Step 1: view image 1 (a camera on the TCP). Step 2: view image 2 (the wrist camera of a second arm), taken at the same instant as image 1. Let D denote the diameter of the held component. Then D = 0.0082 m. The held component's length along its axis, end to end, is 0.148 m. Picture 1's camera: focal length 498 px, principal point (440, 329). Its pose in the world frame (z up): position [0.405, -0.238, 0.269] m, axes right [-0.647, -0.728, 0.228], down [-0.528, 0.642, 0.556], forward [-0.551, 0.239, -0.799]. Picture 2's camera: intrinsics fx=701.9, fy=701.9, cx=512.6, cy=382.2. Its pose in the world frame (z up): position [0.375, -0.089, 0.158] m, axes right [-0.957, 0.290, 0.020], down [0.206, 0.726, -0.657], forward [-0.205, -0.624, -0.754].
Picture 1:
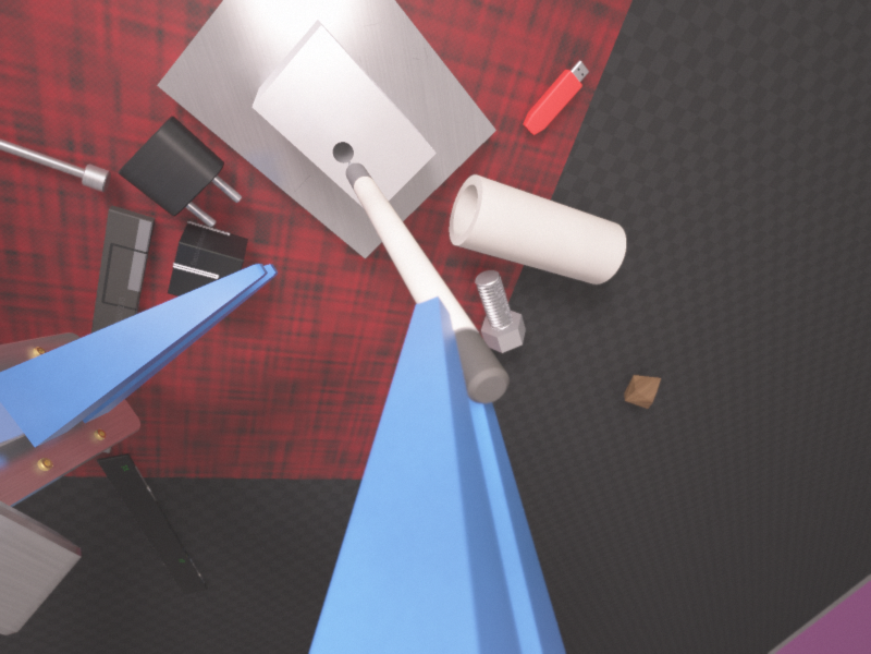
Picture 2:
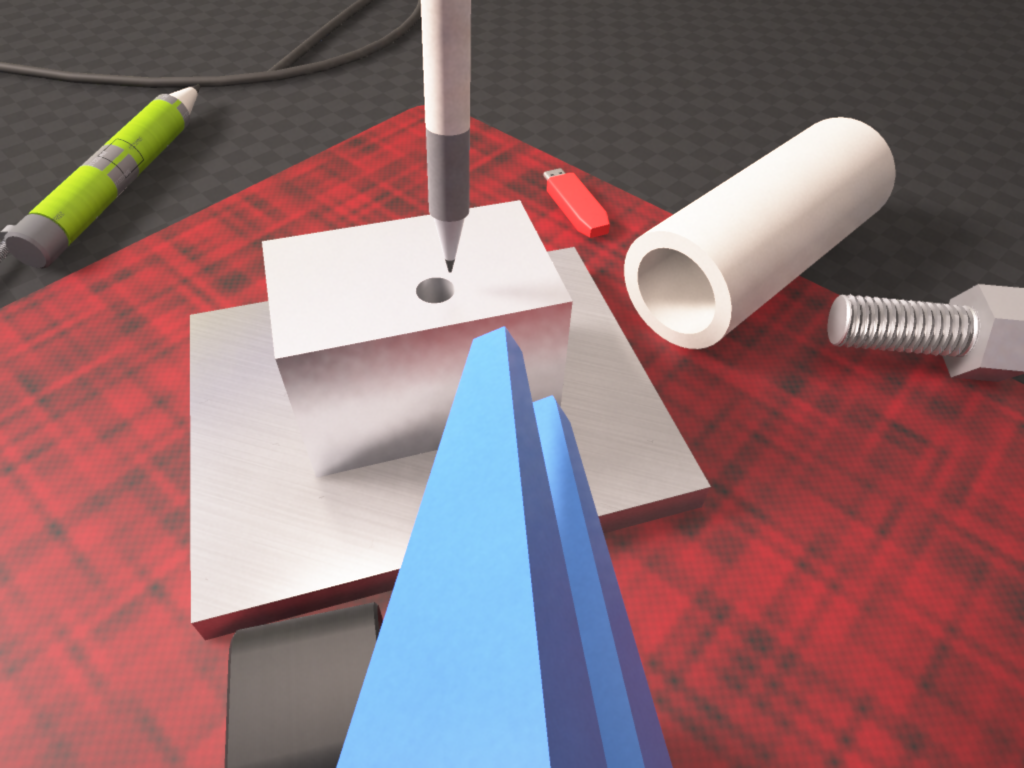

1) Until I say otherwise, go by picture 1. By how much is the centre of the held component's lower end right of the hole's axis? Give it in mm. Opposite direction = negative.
1.4
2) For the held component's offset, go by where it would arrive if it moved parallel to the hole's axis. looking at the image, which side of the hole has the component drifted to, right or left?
right
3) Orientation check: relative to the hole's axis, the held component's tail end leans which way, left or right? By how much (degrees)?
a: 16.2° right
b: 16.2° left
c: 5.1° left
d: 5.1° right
d
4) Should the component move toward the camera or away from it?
toward
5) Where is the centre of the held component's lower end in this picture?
(349, 162)
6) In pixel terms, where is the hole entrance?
(343, 152)
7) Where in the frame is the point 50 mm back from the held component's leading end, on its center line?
(375, 203)
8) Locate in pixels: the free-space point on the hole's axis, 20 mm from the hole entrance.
(347, 166)
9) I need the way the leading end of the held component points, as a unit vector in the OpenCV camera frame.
[-0.31, -0.54, 0.78]
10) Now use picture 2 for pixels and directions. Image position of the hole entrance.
(435, 290)
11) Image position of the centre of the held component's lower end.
(450, 271)
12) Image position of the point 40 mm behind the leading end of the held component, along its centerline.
(447, 86)
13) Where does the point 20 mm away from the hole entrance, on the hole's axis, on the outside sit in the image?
(429, 215)
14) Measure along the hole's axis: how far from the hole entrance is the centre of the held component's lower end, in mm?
4.9 mm
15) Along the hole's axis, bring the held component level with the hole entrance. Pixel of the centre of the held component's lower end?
(451, 288)
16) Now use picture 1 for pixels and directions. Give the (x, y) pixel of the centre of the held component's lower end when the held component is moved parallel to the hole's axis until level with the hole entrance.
(348, 159)
